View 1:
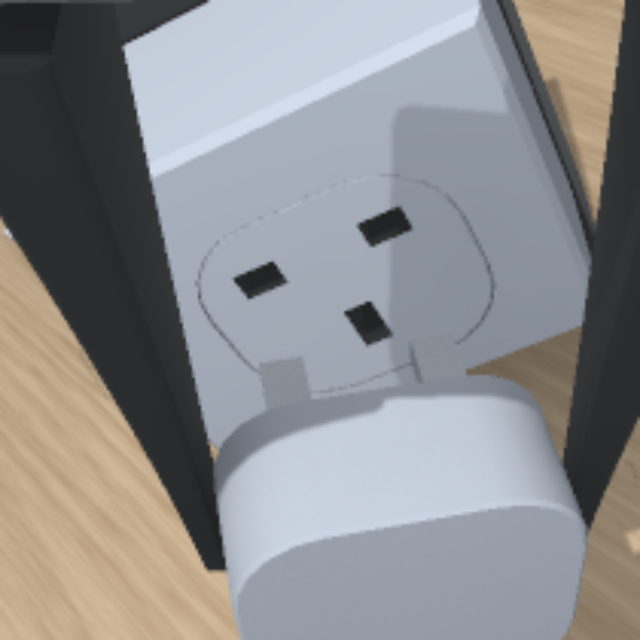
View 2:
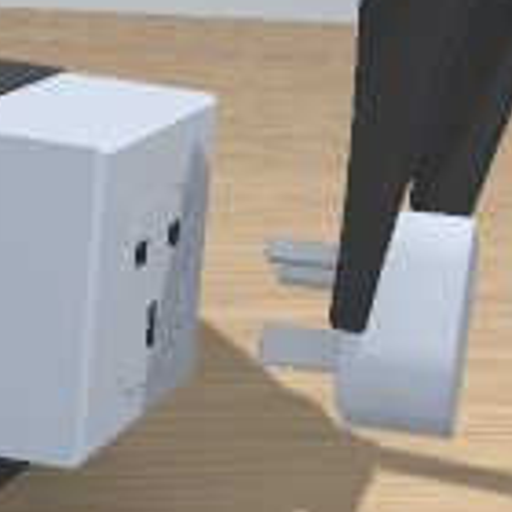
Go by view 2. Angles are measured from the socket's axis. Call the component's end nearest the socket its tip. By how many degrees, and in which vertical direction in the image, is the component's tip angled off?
2° down

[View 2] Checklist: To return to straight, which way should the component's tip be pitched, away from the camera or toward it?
The tip should be pitched 6° away from the camera.

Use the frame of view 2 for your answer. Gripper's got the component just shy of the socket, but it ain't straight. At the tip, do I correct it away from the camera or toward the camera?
Away
